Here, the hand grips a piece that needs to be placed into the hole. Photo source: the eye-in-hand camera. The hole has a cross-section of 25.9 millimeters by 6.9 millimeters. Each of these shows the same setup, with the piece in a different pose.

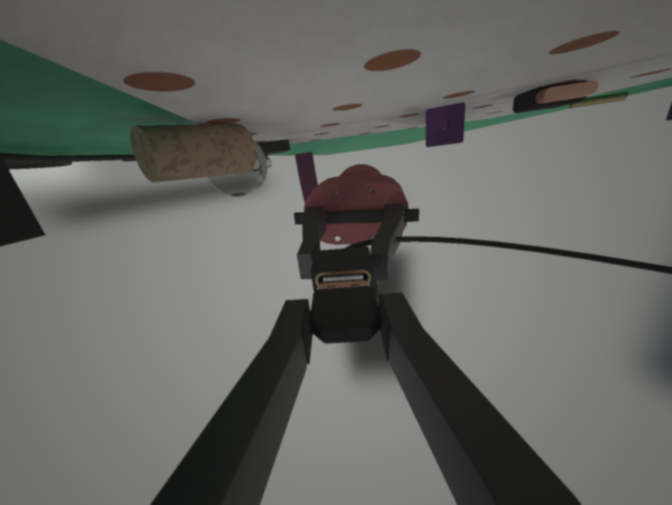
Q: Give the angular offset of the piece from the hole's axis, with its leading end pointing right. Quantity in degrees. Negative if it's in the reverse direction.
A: 0

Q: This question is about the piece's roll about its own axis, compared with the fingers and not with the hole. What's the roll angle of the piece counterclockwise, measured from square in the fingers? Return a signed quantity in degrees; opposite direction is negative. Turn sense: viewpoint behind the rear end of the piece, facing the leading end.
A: 0

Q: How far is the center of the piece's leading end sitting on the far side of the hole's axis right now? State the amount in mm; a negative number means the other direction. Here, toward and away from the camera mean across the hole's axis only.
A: 0.0
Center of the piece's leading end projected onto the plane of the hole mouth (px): [343, 279]

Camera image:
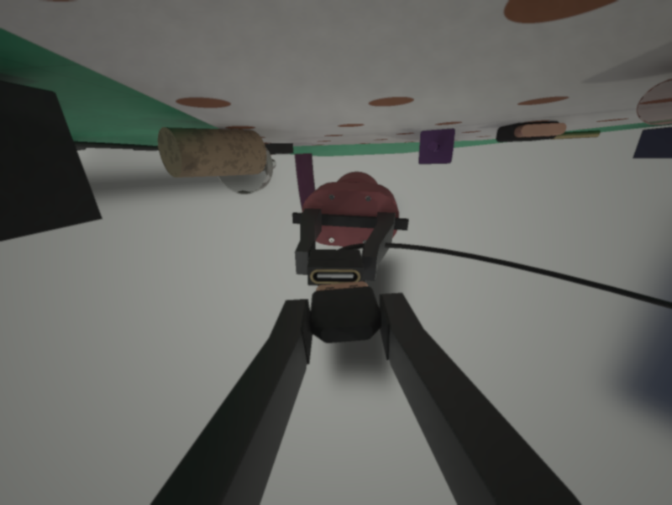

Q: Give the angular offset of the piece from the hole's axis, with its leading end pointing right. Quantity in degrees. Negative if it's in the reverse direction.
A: -2

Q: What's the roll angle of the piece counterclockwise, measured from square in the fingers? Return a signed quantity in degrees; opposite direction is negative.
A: 0

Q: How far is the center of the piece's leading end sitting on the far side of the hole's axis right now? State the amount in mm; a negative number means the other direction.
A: -5.7
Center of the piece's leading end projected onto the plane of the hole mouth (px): [340, 267]

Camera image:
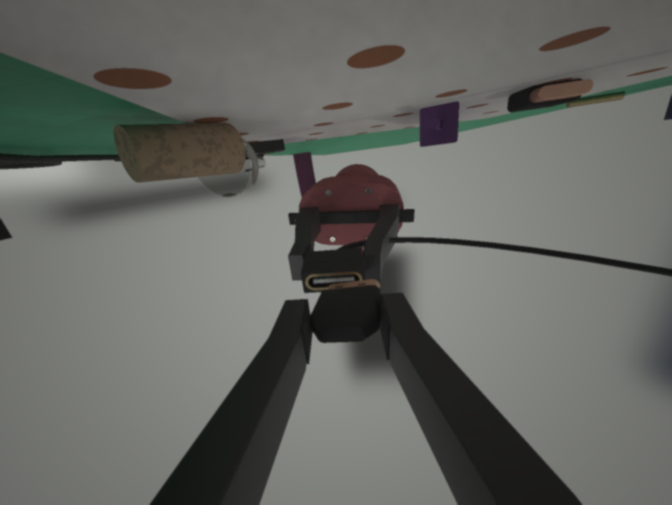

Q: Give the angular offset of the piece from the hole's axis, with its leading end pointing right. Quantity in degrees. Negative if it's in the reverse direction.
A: 13

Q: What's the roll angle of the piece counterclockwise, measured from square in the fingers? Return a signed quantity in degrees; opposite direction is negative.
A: 12
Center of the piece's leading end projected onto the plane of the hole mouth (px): [352, 281]

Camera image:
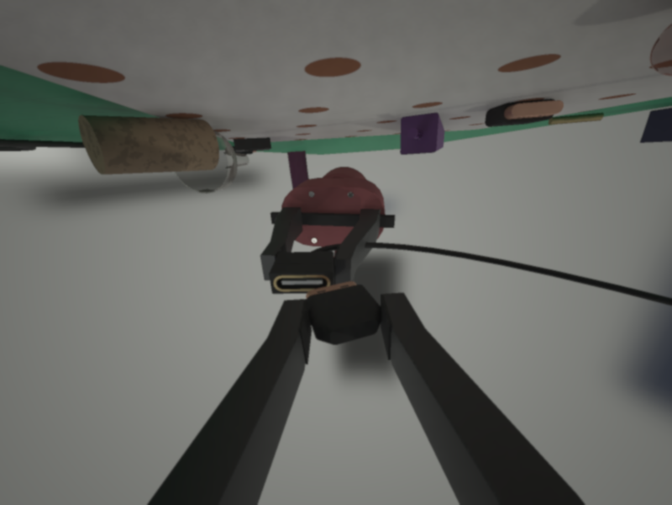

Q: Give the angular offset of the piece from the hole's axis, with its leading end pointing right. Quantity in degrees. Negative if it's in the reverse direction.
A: -15

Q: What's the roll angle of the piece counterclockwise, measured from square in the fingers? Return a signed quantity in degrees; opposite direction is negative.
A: 1
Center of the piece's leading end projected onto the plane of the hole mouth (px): [331, 284]

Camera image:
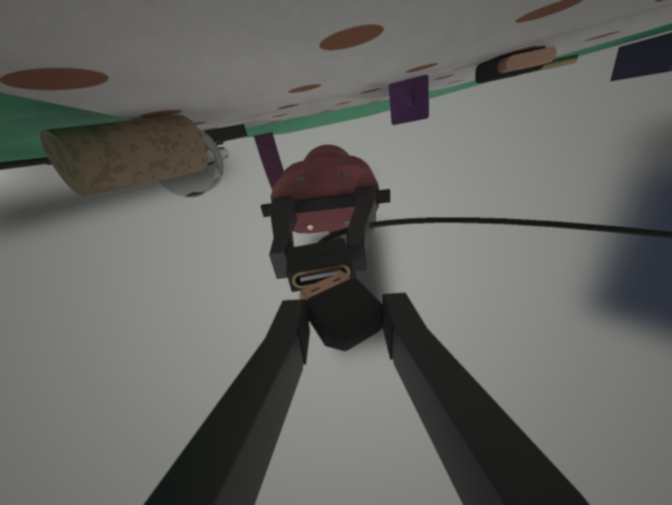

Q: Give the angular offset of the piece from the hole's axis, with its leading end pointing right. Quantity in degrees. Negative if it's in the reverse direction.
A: -23

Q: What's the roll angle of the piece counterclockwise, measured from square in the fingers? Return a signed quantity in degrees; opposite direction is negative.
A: -3

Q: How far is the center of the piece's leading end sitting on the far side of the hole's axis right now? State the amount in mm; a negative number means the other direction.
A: 0.1
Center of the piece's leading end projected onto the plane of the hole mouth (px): [321, 276]
